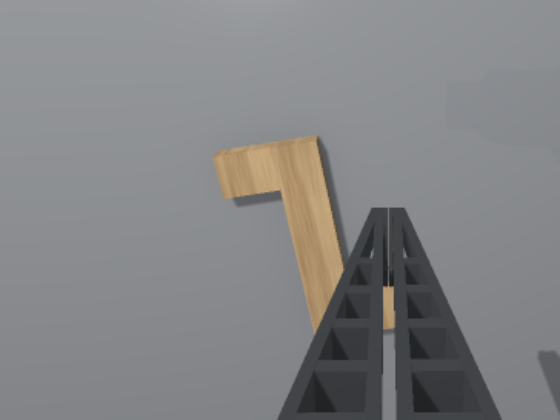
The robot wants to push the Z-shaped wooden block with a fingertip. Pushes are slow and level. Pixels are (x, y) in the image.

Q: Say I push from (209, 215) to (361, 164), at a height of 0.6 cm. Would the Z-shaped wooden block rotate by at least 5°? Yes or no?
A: Yes
